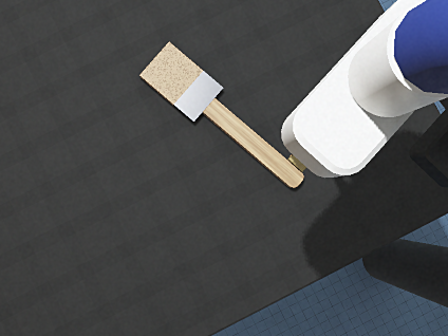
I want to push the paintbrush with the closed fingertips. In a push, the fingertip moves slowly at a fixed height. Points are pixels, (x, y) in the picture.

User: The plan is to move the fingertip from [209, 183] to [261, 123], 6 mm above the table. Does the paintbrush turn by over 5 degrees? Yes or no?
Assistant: Yes
